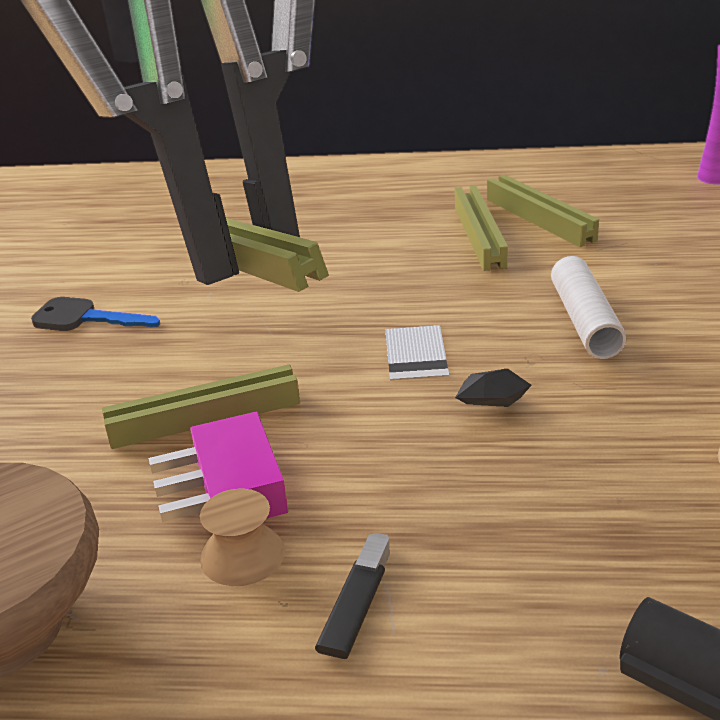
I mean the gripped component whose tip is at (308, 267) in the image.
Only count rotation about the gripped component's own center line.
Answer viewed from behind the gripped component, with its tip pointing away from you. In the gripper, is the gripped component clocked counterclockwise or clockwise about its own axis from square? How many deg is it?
7.9° clockwise

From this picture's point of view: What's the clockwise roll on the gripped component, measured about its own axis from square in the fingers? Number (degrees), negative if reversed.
-7.9

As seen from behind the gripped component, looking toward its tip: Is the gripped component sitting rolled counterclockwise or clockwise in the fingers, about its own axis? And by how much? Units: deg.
7.9° clockwise

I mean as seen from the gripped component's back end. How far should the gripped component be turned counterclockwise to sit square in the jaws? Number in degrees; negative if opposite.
7.9

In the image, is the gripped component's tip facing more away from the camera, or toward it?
toward
